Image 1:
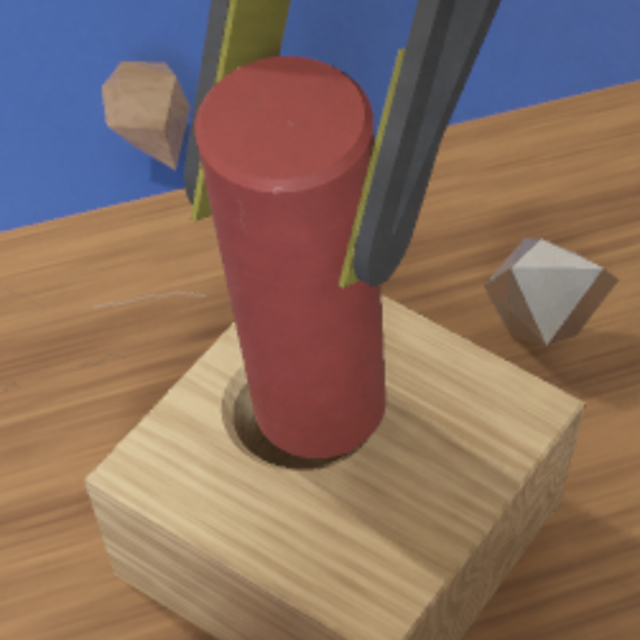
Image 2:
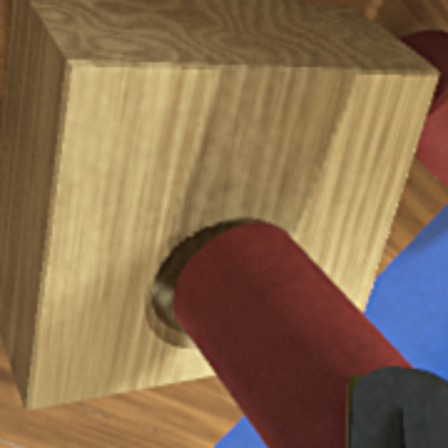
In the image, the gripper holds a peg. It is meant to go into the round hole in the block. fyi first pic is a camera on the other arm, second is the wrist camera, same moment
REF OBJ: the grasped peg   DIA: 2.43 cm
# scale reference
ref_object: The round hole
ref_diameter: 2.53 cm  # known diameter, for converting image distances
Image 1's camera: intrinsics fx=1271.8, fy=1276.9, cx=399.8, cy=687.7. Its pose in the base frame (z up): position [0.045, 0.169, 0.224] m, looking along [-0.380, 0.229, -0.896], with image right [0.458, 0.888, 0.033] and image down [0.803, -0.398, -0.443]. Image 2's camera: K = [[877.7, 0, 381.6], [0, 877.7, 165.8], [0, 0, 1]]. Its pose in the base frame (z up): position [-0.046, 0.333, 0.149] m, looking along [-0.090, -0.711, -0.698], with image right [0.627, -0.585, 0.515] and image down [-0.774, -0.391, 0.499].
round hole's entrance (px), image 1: (299, 406)
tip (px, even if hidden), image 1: (320, 405)
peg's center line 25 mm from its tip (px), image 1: (308, 316)
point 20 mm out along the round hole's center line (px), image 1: (295, 332)
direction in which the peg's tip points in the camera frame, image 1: [0.02, 0.38, 0.92]
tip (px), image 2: (234, 276)
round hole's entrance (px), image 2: (222, 285)
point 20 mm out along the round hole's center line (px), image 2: (269, 357)
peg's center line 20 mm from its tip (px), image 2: (292, 348)
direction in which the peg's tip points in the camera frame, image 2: [-0.58, -0.50, 0.65]
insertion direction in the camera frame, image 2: [-0.51, -0.50, 0.70]
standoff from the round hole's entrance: 3.6 mm
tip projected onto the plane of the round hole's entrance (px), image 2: (226, 265)
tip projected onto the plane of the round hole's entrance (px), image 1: (320, 417)

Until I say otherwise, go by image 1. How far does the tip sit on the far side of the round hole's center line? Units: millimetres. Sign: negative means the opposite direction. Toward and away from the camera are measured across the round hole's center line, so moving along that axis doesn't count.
-2.6

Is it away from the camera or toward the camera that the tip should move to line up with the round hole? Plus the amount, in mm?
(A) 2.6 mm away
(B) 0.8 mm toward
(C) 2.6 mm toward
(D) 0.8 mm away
A

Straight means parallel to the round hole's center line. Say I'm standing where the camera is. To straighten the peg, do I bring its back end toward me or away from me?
Away

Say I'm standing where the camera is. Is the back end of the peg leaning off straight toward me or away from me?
Toward

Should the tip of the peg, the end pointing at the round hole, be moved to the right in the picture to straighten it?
No

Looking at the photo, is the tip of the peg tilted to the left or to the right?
To the right.

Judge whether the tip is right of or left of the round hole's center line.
right

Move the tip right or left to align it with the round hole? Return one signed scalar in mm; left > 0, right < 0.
3.8
